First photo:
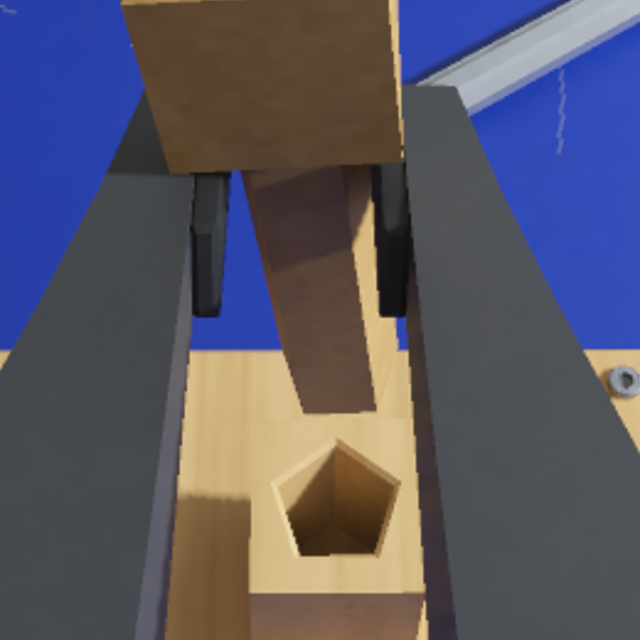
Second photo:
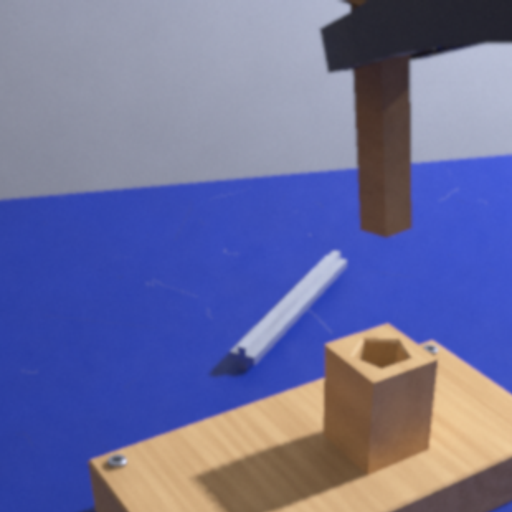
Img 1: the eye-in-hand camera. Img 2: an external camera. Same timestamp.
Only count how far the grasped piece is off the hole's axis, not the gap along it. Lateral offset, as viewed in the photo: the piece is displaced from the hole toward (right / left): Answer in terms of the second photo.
Left

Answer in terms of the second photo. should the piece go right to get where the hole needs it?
yes

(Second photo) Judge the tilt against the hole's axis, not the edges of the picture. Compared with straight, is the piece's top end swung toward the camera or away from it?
The top end is swung toward the camera.

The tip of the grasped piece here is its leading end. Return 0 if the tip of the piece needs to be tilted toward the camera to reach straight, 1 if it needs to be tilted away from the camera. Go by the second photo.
0

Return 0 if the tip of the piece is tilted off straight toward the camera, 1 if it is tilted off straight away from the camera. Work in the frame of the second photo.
1

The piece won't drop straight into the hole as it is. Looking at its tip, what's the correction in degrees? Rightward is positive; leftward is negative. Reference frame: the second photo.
-5°

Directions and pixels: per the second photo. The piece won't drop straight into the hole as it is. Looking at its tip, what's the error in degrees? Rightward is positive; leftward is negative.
+5°
